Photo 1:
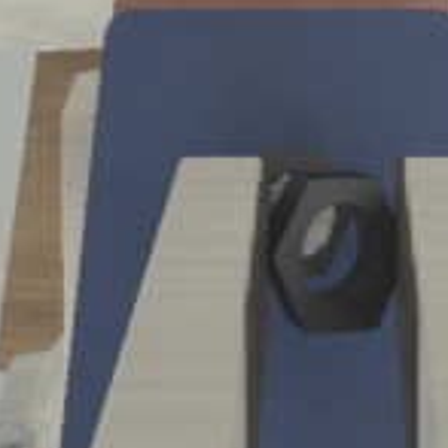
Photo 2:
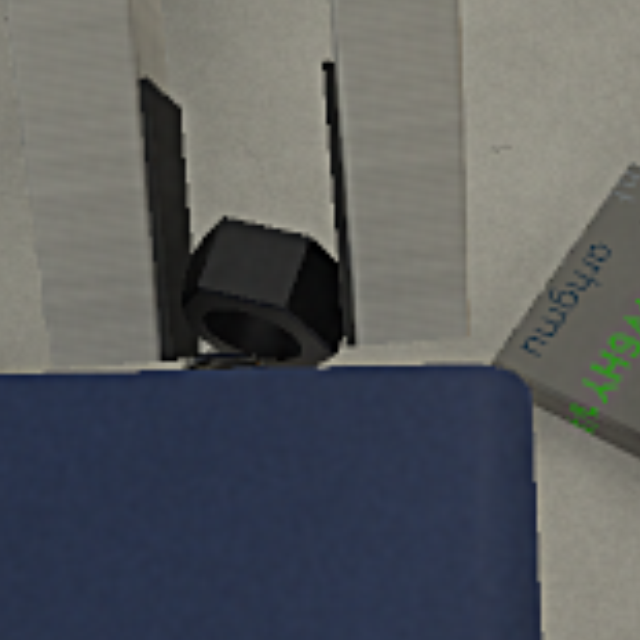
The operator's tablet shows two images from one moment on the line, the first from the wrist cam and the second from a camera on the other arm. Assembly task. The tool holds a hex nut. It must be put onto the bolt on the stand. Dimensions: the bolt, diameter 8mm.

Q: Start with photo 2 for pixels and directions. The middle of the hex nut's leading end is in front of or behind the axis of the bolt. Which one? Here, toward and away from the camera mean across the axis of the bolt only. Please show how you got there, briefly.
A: Leading end at [252, 335], bolt at [227, 373]
Gap along the axis ≈ 2.2 mm
Pushed straight on, it lands at [250, 357]
Its miss has a component of 17.5 px toward the viewer
Scale that way ≈ 6.41 px/mm
Offset = 17.5 / 6.41 = 2.7 mm
Answer: In front
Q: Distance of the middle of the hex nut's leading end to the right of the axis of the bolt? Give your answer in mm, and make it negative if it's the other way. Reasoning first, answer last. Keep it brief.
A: Leading end at [252, 335], bolt at [227, 373]
Gap along the axis ≈ 2.2 mm
Pushed straight on, it lands at [250, 357]
Its miss has a component of 21.9 px to the right
Scale that way ≈ 12.15 px/mm
Offset = 21.9 / 12.15 = 1.8 mm
Answer: +1.8
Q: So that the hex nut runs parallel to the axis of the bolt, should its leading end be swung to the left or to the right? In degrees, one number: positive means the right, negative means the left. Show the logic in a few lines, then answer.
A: Leading end at [252, 335]
10 mm back along its center line: [289, 231]
If it were straight, that would be at [258, 236]
The difference has a component of 30.6 px to the right
At about 11.75 px/mm, that's 30.6 / 11.75 = 2.6 mm
Its tail end leans asin(2.6 / 10) = 15° that way, so its leading end points to the left
Answer: +15
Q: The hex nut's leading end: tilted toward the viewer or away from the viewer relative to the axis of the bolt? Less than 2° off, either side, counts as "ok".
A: Away
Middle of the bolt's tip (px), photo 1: [299, 213]
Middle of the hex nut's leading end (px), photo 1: [320, 241]
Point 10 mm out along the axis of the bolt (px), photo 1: [302, 215]
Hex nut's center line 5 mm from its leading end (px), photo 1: [337, 250]
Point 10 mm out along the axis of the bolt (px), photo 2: [235, 274]
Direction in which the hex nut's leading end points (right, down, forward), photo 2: [-0.30, 0.89, -0.35]
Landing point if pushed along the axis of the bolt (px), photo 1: [319, 240]
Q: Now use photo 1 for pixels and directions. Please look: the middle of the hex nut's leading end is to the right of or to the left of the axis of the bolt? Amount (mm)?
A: Right, 2.3 mm
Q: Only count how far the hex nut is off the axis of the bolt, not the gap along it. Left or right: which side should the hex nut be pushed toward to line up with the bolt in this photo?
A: left
